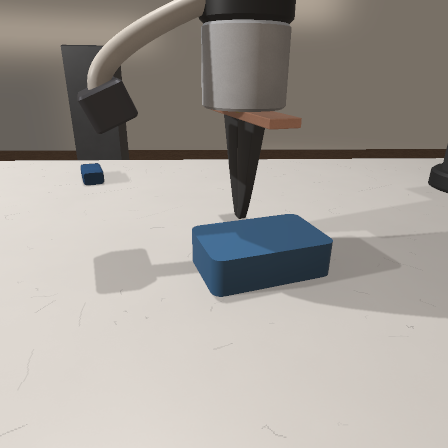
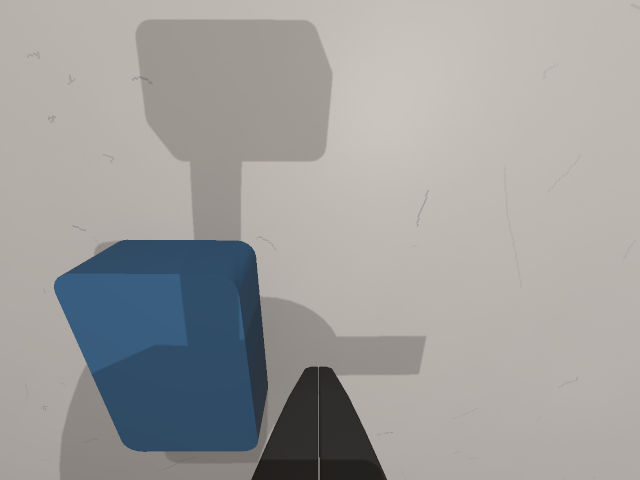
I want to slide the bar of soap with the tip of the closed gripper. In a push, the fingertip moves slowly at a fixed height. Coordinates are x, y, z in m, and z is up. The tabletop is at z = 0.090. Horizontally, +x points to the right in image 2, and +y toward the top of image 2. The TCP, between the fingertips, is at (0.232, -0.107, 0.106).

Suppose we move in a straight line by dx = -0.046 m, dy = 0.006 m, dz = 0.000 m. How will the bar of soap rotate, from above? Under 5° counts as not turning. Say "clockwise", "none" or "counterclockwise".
none

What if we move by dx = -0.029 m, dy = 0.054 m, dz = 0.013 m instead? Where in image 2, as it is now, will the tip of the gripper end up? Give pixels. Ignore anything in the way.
(209, 265)

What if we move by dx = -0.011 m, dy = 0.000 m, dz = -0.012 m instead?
(291, 347)

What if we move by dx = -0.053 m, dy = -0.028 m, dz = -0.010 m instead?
(204, 397)

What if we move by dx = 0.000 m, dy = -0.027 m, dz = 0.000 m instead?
(318, 417)
